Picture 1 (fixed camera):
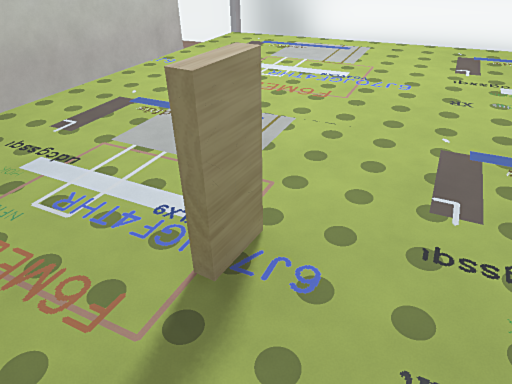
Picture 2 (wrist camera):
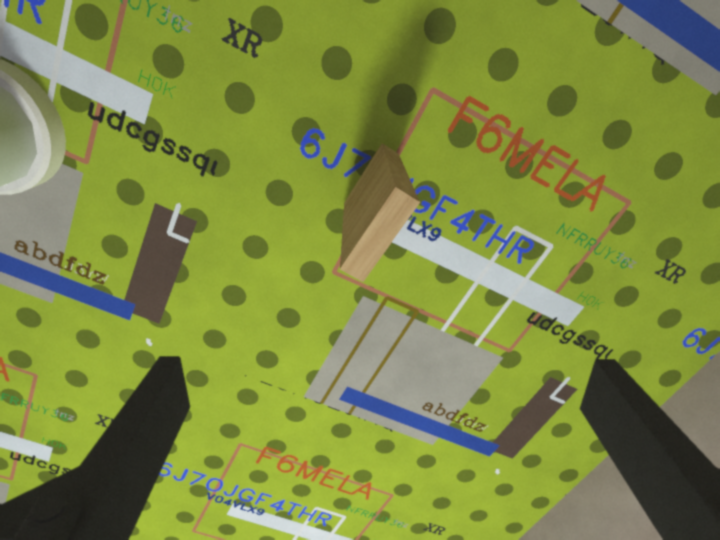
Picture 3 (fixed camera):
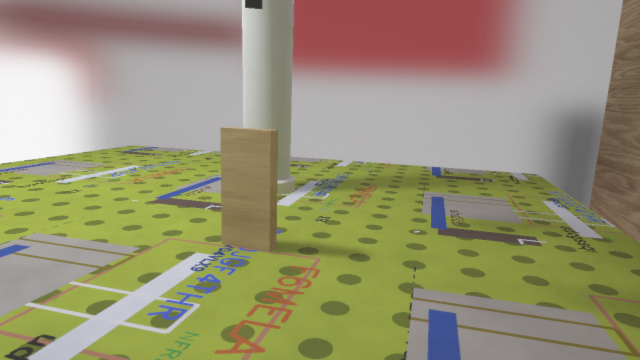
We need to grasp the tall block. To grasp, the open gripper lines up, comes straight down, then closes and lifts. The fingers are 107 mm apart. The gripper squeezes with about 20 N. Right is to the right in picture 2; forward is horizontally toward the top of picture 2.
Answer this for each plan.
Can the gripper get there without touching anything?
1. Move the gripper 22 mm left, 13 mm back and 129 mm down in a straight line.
Yes.
